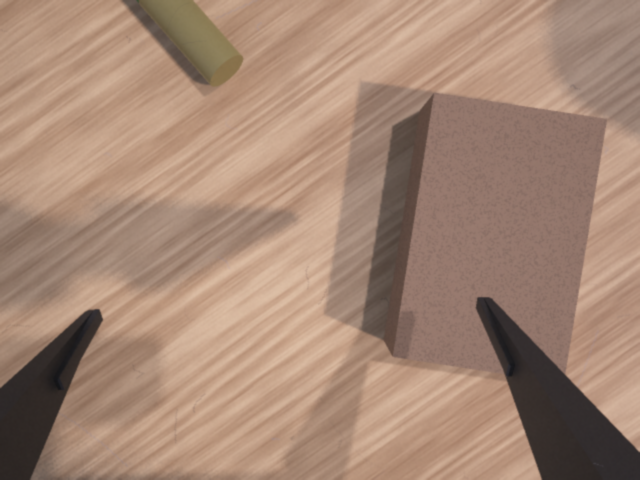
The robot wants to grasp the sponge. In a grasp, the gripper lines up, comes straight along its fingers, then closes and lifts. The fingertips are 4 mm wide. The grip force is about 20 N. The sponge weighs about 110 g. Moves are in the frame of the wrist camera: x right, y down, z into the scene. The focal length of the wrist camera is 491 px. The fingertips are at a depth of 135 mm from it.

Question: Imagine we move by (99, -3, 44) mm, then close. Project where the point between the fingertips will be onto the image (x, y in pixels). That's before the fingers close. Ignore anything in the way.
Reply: (567, 283)

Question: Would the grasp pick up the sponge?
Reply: No
